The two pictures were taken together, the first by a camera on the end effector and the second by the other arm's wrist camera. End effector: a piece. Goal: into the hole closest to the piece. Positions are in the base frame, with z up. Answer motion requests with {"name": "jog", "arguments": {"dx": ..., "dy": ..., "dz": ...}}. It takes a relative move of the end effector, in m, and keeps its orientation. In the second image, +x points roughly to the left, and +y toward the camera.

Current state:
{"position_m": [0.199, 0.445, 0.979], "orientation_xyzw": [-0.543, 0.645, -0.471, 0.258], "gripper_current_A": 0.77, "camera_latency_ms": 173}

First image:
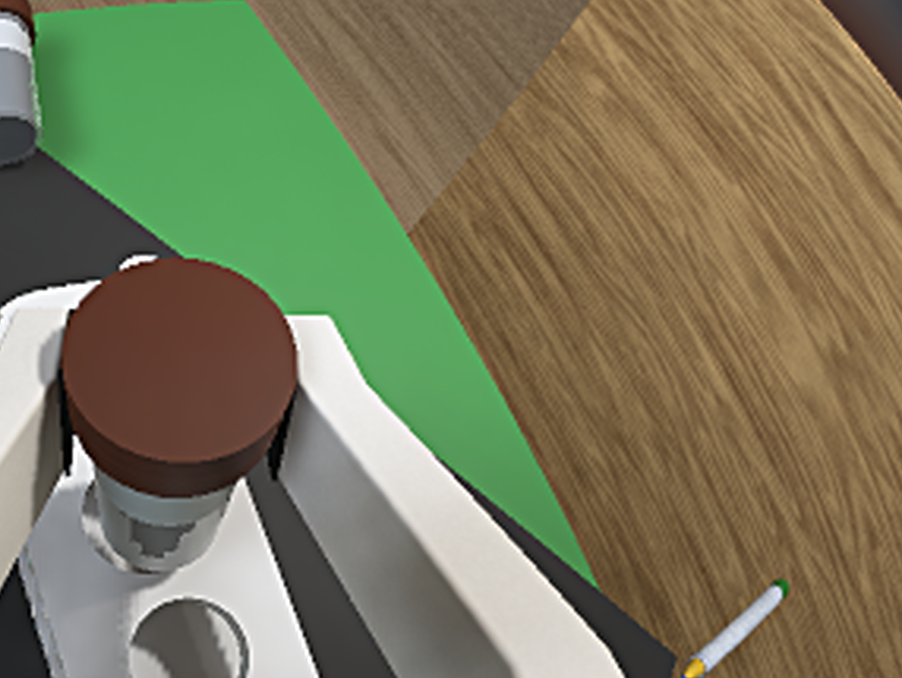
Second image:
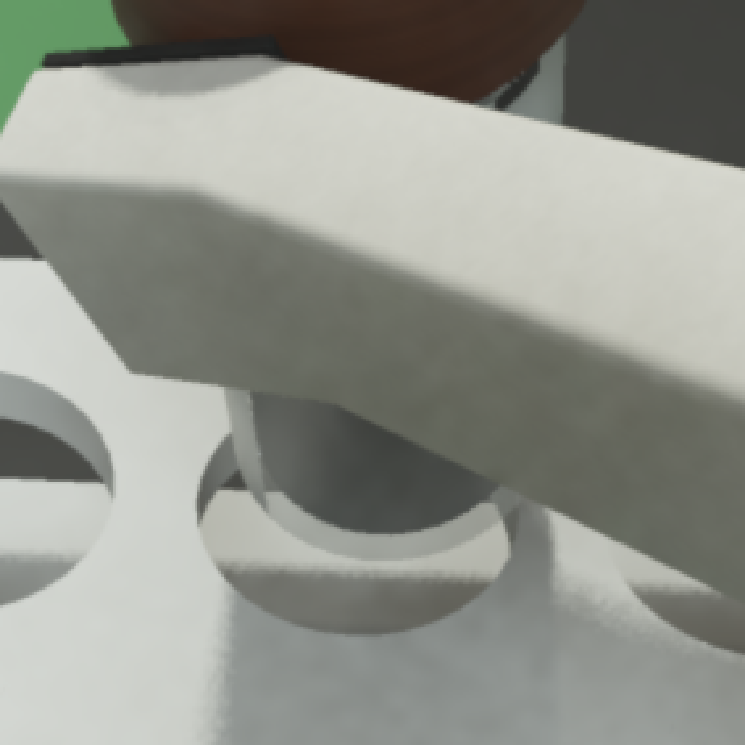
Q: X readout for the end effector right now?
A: 0.199 m

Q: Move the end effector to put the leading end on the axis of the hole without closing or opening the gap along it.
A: {"name": "jog", "arguments": {"dx": 0.002, "dy": 0.002, "dz": 0.000}}
